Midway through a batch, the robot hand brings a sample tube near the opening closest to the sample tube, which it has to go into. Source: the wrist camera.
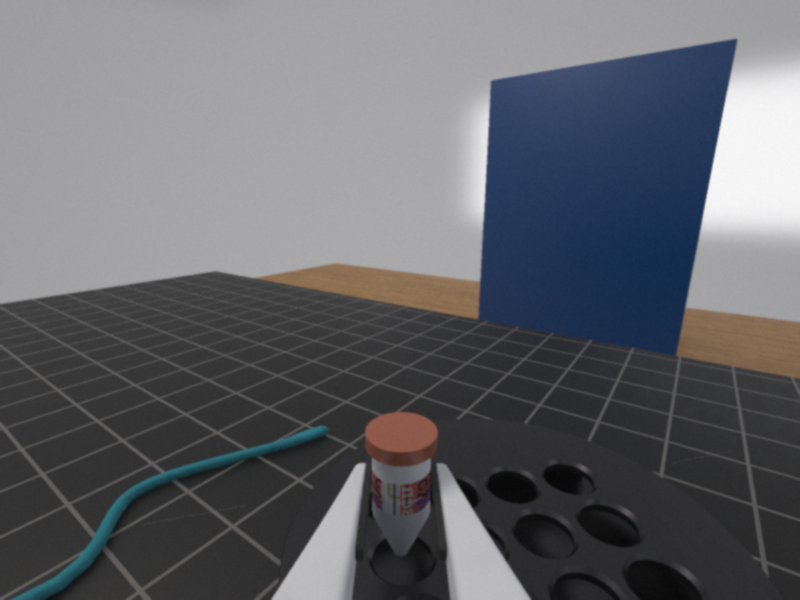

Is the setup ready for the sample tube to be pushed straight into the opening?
Yes. It's lined up and straight, so slide it straight in.
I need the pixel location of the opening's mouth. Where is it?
[402, 554]
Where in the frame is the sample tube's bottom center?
[400, 550]
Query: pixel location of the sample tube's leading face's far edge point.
[400, 544]
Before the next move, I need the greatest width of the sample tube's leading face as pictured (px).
14
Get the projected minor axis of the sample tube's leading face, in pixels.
11
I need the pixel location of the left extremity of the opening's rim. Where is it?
[372, 554]
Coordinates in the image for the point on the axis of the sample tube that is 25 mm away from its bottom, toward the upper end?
[401, 497]
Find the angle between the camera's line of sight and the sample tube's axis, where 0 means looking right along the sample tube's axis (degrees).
44
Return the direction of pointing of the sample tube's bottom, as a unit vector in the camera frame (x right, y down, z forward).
[0.00, 0.96, 0.27]
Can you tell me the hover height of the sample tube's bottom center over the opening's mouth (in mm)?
2.9
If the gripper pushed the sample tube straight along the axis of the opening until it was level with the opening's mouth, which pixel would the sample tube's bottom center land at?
[400, 556]
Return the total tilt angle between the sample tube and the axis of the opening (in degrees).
0
